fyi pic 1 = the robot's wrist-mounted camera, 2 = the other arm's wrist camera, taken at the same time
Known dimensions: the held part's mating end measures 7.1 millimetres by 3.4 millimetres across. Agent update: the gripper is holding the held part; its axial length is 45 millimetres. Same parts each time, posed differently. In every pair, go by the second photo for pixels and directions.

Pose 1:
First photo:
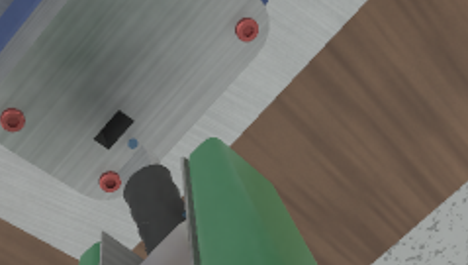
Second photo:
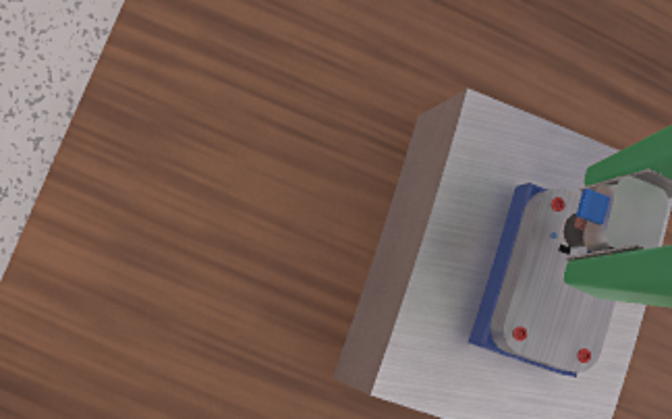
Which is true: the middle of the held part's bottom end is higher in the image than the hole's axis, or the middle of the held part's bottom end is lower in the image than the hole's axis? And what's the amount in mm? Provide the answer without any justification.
higher, 2.4 mm
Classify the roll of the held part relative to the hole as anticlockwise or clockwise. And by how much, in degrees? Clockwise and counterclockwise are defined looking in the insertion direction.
0°
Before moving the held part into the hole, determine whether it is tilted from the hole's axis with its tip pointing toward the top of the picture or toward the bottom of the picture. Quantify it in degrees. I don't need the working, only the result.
down, 2°
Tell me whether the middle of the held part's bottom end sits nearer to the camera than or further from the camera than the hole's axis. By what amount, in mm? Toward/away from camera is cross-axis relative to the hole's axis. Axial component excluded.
nearer, 3.8 mm
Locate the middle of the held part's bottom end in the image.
(565, 232)

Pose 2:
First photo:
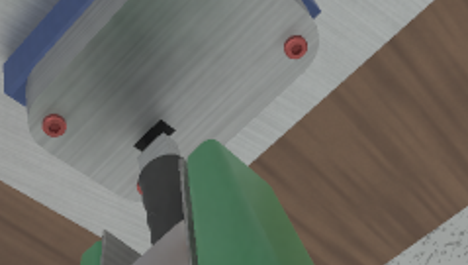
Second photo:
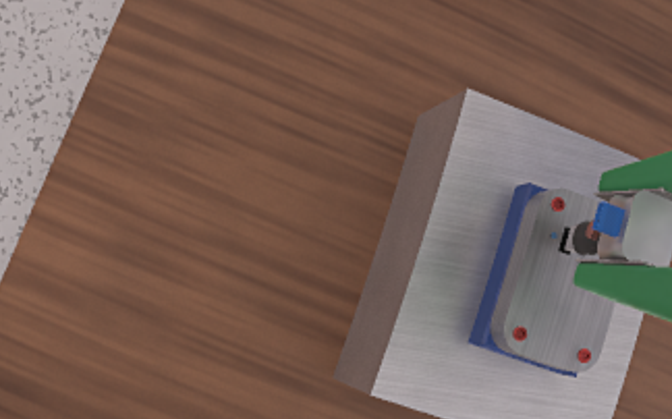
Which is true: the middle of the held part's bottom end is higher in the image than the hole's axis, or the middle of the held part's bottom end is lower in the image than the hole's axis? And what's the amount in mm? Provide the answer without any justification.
higher, 0.1 mm
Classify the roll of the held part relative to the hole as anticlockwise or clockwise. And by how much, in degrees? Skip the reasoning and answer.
0°
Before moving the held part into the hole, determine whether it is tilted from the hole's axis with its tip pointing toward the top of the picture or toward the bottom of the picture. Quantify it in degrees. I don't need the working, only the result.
0°
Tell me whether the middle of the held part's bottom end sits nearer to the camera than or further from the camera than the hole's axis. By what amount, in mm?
0.0 mm
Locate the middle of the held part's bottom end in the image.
(572, 239)

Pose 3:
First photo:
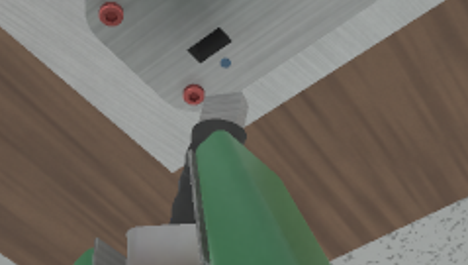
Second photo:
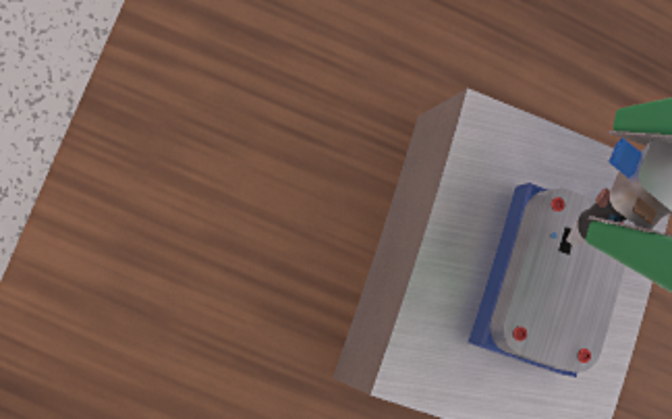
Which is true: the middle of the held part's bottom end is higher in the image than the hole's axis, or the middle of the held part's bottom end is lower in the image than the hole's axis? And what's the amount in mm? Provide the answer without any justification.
higher, 1.5 mm
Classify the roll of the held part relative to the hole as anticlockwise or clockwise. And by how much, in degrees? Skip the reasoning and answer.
clockwise, 17°
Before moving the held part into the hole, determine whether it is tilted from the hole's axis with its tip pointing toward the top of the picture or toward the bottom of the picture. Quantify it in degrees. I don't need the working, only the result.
down, 16°
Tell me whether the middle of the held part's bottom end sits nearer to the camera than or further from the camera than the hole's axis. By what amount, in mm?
nearer, 3.5 mm
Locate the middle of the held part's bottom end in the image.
(574, 234)

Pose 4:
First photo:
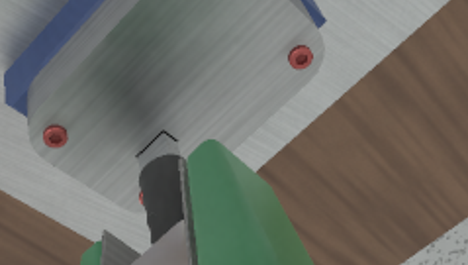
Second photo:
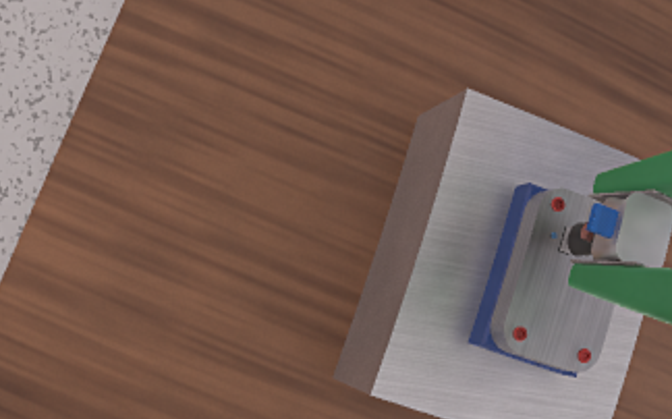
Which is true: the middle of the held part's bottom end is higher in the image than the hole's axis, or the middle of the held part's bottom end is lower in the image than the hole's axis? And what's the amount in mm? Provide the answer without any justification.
0.0 mm
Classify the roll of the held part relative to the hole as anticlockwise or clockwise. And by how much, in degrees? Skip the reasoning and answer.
0°
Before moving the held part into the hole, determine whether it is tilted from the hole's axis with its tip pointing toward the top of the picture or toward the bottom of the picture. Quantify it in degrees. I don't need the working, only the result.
0°
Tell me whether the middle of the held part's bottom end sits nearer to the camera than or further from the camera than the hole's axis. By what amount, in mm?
0.0 mm
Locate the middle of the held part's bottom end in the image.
(567, 240)
